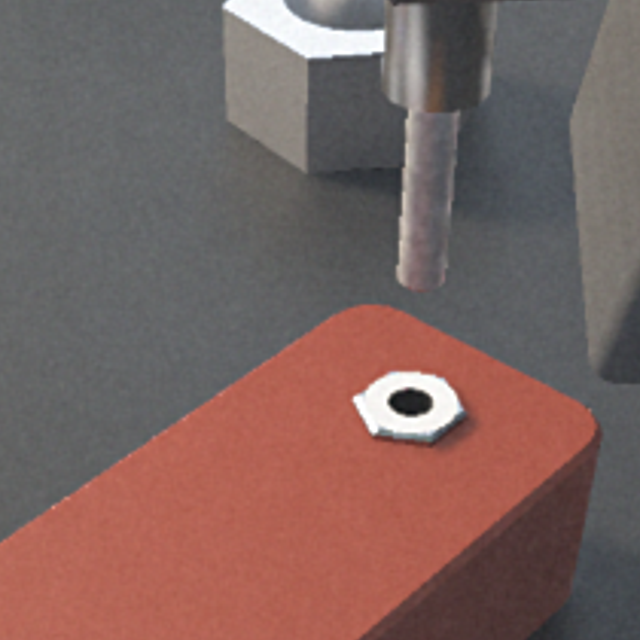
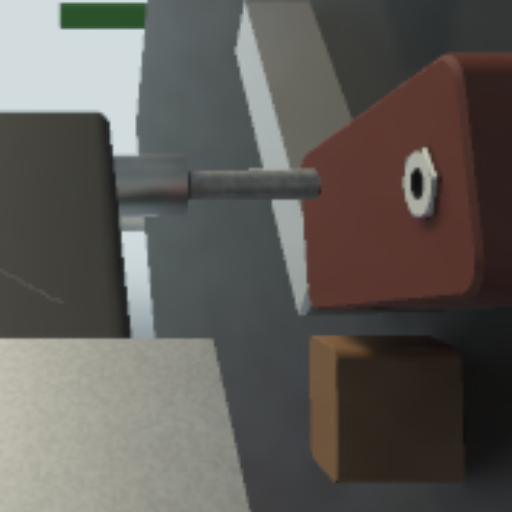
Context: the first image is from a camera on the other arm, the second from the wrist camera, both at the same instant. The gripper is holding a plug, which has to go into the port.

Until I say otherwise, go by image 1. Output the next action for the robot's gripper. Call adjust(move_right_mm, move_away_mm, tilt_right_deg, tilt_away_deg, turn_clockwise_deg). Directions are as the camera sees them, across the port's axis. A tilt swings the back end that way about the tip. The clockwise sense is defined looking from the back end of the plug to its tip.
adjust(-0.1, 0.0, 0, 0, 0)
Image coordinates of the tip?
(420, 282)
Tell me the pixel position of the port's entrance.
(410, 402)
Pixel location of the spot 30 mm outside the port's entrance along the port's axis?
(433, 99)
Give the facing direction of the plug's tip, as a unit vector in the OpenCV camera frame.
[0.02, 0.68, 0.74]
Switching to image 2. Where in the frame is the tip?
(318, 184)
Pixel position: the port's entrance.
(417, 183)
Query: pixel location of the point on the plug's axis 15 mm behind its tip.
(206, 185)
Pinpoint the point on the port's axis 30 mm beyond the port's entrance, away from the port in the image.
(193, 183)
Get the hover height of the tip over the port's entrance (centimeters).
1.32
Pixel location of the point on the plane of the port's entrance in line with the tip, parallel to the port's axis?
(417, 184)
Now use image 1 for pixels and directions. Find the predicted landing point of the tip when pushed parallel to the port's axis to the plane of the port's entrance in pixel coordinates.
(411, 403)
